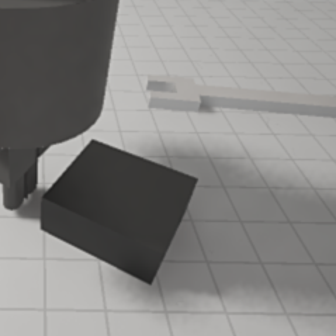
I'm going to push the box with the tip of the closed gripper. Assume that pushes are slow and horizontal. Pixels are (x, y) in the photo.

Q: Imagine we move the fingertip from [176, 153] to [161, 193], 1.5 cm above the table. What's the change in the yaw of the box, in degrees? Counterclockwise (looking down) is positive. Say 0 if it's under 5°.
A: -22

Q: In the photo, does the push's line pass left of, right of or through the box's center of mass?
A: Right of it

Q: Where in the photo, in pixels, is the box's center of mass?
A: [118, 204]
